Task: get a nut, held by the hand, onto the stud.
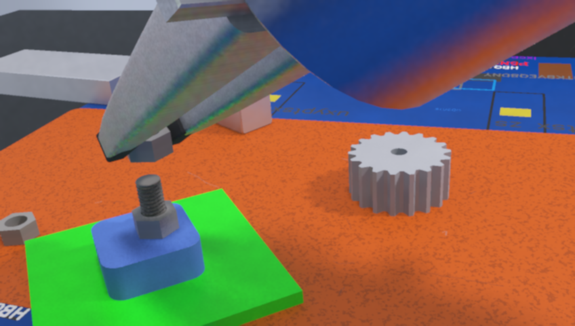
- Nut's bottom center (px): (149, 153)
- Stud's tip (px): (147, 179)
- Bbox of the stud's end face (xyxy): [135, 173, 160, 185]
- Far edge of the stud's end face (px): (146, 174)
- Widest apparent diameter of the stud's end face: 25 px
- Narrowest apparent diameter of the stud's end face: 11 px
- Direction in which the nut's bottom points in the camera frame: [0.07, 0.90, 0.43]
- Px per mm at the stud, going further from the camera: 1.1
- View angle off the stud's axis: 65°
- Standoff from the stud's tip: 12.7 mm
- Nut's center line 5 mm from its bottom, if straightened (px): (147, 141)
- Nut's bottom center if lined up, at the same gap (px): (142, 149)
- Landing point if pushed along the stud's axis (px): (155, 183)
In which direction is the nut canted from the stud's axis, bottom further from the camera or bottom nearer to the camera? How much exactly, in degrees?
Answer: 0°
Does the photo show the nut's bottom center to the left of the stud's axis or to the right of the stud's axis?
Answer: Right
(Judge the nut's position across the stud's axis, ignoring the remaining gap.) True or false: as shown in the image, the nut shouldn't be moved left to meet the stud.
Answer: False
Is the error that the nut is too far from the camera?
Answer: No
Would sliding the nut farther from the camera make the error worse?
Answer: No
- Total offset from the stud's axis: 5.4 mm
